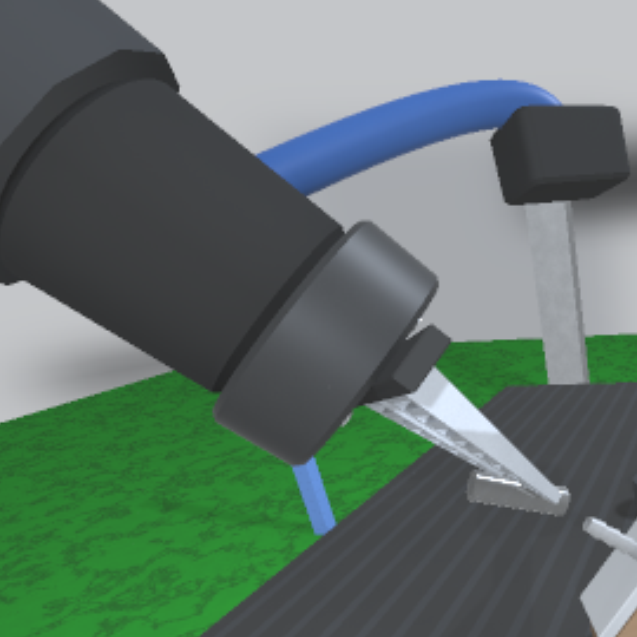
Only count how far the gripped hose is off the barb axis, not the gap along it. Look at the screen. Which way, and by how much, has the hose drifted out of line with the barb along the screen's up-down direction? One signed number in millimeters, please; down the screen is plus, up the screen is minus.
-2.7 mm
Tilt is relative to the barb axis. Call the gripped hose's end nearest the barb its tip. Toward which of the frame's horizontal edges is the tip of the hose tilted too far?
Toward the top edge
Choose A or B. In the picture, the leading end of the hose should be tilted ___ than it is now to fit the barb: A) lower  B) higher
A
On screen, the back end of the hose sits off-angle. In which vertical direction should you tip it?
Up
